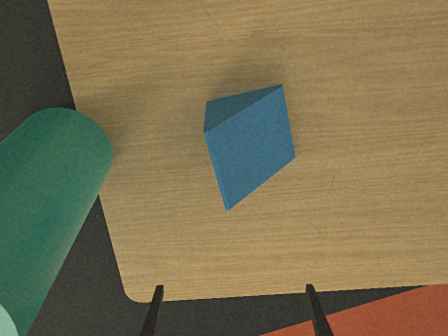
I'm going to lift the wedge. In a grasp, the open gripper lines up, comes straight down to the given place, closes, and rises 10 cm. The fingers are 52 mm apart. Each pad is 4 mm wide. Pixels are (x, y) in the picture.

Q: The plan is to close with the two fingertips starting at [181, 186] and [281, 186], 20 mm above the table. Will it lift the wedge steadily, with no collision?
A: No
